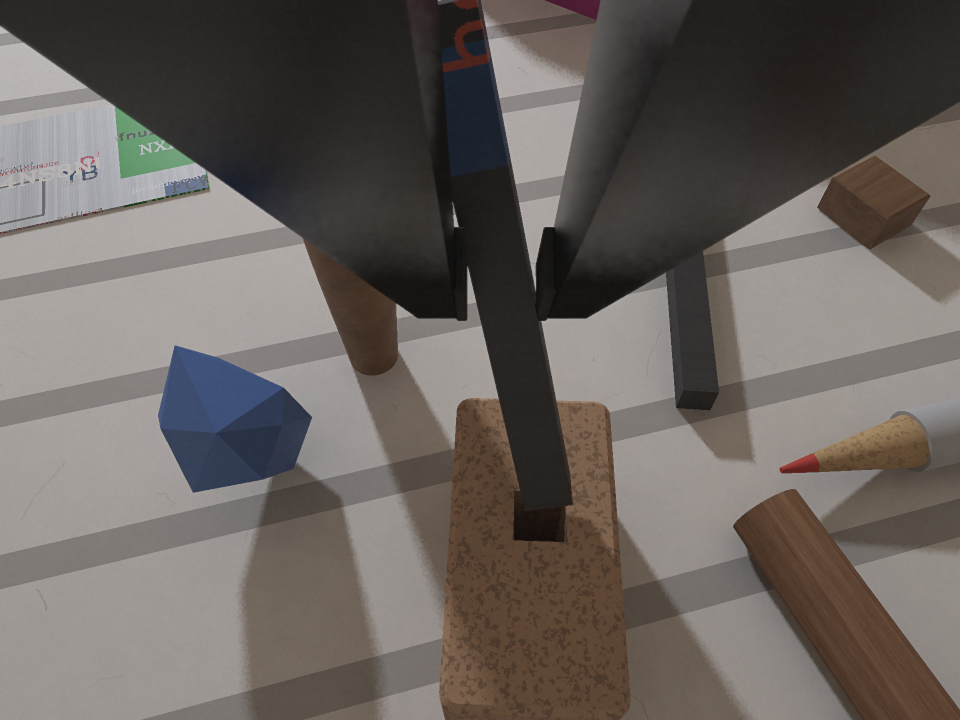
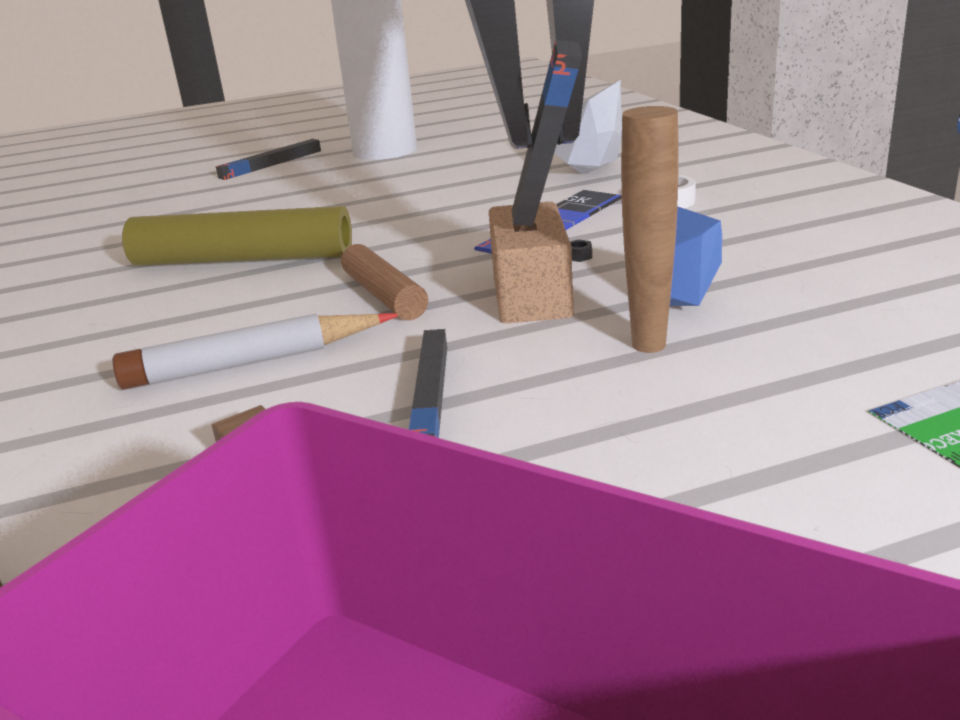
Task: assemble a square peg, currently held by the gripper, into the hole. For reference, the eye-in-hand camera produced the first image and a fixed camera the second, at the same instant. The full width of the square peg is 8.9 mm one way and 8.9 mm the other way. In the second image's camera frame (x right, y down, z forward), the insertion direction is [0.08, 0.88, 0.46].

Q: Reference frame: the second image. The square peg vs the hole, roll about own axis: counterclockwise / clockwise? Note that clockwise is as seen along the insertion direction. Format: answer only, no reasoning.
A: counterclockwise

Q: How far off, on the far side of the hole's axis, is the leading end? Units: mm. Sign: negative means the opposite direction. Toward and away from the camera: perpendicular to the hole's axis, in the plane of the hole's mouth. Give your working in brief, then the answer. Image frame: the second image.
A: The second image: leading end at [522, 218], hole at [525, 227]
The first image: leading end at [548, 492], hole at [540, 515]
Let g be the gap along the axis, d the offset away from the second image's camera, and s the offset to the right in the second image
s ≈ -1.0 mm
In the second image it looks 4.0 mm out along the axis: 0.94 g + 0.33 d = 4.0
In the first image it looks 4.6 mm out along the axis: 0.39 g - 0.92 d - 0.09 s = 4.6
Solving: g = 5.2 mm, d = -2.7 mm
Answer: -2.7

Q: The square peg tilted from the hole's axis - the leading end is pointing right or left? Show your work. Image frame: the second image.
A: Leading end at [522, 218]
50 mm back along its center line: [547, 127]
If it were straight, that would be at [514, 102]
The difference has a component of 30.1 px right
At about 2.48 px/mm, that's 30.1 / 2.48 = 12.1 mm
Its rear end leans asin(12.1 / 50) = 14° that way, so its leading end points left
Answer: left

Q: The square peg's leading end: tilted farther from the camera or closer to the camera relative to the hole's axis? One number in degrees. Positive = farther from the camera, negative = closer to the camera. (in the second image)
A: 25
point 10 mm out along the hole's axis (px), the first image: [543, 494]
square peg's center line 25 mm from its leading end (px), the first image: [524, 381]
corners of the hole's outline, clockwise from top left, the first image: [514, 490], [565, 492], [567, 542], [513, 540]
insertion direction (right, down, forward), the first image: [0.00, 0.56, 0.83]
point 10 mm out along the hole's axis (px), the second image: [523, 205]
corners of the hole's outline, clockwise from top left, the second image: [512, 224], [535, 222], [537, 230], [514, 232]
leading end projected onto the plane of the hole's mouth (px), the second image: [522, 229]
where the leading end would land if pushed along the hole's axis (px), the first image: [546, 503]
